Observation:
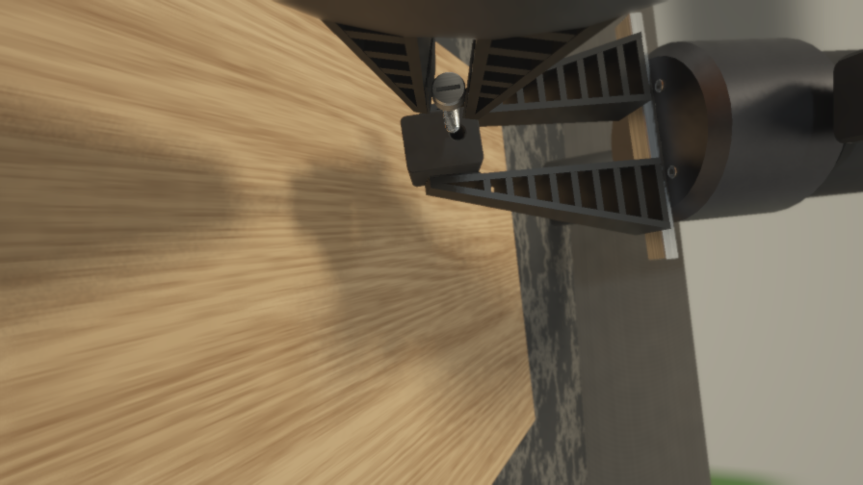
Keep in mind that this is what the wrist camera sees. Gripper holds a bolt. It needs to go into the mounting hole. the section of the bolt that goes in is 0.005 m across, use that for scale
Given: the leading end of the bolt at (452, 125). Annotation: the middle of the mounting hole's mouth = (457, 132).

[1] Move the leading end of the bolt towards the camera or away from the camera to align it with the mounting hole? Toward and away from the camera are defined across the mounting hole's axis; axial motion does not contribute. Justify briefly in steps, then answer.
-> Tip at (452, 125), mounting hole at (457, 132)
Gap along the axis ≈ 4.1 mm
Pushed straight in, it lands at (451, 129)
Its miss has a component of 2.4 px away from the camera
Scale that way ≈ 2.85 px/mm
Offset = 2.4 / 2.85 = 0.8 mm
Answer: towards
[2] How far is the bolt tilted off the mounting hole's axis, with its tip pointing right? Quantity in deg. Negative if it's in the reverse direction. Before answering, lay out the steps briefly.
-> Tip at (452, 125)
30 mm back along its center line: (448, 88)
If it were straight, that would be at (454, 90)
The difference has a component of 6.3 px left
At about 3.69 px/mm, that's 6.3 / 3.69 = 1.7 mm
Its tail end leans asin(1.7 / 30) = 3° that way, so its tip points right
Answer: 3
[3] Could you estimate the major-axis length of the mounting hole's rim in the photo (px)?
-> 15 px
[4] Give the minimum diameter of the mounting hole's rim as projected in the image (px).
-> 15 px
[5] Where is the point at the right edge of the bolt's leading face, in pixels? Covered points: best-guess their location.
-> (459, 126)
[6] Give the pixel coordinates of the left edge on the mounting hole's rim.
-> (449, 131)
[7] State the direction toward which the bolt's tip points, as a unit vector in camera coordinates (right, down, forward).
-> [0.08, 0.08, 0.99]
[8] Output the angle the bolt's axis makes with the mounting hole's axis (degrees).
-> 3°
